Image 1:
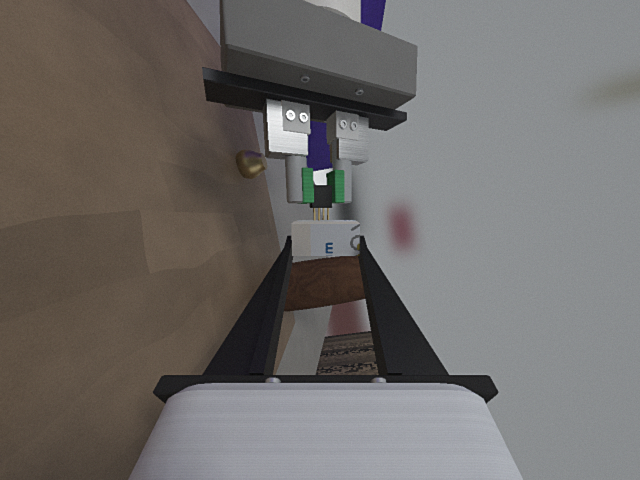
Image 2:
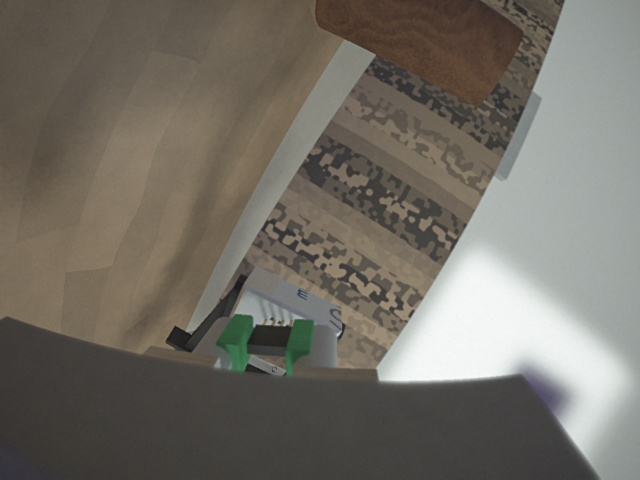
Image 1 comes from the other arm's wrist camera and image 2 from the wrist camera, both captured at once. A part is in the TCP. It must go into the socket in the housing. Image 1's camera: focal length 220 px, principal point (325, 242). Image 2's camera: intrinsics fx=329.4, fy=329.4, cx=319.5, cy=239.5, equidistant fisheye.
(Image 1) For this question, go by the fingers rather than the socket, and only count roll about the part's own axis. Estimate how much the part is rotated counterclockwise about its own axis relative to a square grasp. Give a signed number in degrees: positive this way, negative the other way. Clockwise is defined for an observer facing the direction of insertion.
1

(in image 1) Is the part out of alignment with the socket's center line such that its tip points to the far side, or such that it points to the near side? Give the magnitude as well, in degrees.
near side, 2°

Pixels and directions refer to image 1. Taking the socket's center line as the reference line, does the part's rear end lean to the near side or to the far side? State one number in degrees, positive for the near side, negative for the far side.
-2

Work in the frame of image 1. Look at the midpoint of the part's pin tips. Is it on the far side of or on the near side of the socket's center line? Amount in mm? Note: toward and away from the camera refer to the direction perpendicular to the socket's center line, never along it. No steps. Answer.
far side, 0.8 mm

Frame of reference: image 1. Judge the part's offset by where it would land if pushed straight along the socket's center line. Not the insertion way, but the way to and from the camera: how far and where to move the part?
0.8 mm closer to the camera

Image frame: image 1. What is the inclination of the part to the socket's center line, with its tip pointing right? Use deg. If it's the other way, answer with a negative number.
1

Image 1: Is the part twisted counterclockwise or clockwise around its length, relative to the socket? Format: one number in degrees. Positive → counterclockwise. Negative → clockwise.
26
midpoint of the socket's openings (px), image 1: (324, 220)
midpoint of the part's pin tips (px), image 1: (321, 220)
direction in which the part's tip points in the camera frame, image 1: [0.02, 0.99, 0.13]
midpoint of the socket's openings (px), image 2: (283, 324)
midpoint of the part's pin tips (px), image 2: (278, 320)
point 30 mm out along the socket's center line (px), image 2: (270, 368)
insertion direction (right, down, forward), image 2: [0.05, -0.26, 0.96]
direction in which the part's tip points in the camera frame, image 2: [0.05, -0.22, 0.97]
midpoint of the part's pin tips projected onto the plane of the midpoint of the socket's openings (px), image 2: (278, 320)
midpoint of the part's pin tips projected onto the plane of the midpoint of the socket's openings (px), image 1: (321, 220)

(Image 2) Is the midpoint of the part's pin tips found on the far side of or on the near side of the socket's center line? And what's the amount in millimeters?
near side, 1.2 mm

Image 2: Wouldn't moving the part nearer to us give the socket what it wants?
No
